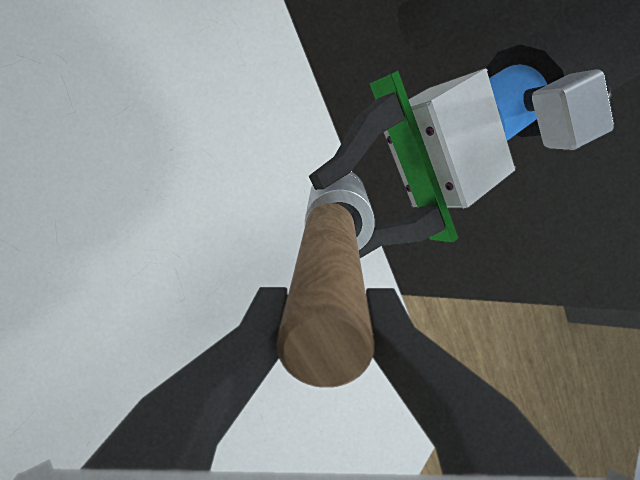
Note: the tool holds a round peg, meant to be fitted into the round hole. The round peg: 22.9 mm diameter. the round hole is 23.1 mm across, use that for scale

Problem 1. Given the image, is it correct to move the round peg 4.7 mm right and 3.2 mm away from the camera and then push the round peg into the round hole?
Not yet. Tilt the round peg's back end 2° away from the camera, pivoting on its tip. Then make that move, and push it straight in.
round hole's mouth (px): (339,224)
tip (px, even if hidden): (329,225)
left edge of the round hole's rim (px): (316,224)
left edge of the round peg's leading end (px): (310,226)
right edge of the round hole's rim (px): (362,223)
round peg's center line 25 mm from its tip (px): (329,243)
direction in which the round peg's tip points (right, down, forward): [0.04, -0.33, 0.94]
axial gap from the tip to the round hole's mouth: 11.2 mm
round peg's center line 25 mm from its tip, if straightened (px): (329,245)
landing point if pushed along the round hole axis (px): (330,218)
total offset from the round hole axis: 5.7 mm
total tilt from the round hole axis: 2°
